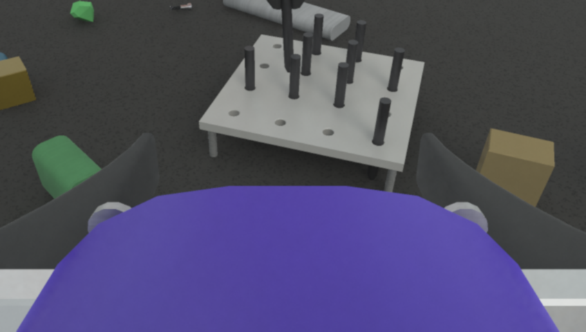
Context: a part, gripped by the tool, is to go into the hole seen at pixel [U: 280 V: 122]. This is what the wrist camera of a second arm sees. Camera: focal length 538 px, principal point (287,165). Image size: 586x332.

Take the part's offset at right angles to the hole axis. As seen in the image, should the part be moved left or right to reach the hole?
Left
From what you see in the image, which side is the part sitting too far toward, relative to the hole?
The right
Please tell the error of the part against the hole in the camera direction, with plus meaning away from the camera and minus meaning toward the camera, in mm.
+43.8 mm
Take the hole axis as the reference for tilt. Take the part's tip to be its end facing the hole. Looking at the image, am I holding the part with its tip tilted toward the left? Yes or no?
No
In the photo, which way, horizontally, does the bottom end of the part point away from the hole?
Right
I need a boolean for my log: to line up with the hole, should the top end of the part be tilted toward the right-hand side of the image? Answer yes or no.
yes
